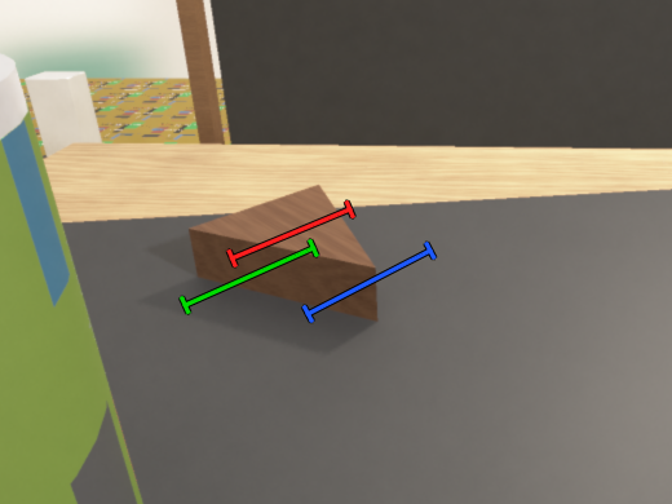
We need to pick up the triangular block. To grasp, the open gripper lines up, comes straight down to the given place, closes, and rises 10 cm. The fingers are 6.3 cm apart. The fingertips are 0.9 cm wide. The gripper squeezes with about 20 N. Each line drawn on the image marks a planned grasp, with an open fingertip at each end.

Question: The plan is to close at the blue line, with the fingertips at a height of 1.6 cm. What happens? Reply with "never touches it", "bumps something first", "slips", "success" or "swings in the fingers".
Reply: success
